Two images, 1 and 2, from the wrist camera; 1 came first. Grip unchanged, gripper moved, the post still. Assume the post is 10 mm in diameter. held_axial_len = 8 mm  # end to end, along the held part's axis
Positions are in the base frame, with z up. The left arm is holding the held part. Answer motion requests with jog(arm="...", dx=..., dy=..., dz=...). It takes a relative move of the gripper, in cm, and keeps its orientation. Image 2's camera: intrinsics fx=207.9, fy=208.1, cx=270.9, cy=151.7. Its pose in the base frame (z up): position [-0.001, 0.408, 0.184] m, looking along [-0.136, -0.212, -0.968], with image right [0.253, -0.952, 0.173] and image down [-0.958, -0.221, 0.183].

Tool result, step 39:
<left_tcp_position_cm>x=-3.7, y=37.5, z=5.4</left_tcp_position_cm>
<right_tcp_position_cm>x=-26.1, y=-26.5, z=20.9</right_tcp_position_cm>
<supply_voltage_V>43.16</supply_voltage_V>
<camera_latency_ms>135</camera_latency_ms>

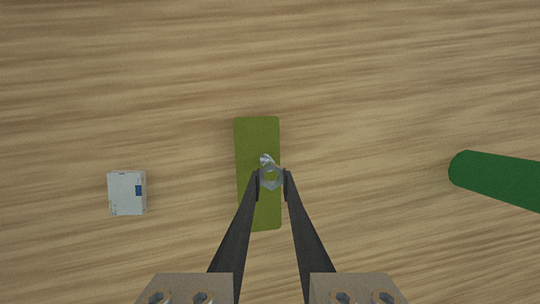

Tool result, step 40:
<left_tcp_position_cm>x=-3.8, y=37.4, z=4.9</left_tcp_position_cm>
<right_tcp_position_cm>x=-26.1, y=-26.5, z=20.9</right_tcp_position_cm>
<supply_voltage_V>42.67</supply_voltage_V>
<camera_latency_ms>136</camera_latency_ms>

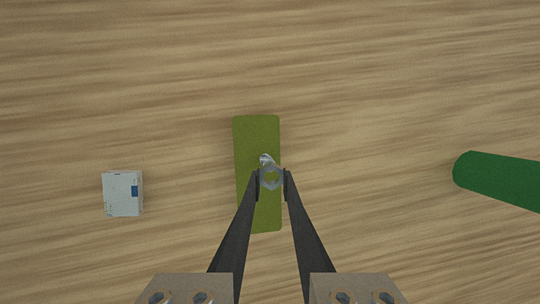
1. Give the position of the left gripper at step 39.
x=-3.7, y=37.5, z=5.4
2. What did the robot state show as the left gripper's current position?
x=-3.8, y=37.4, z=4.9
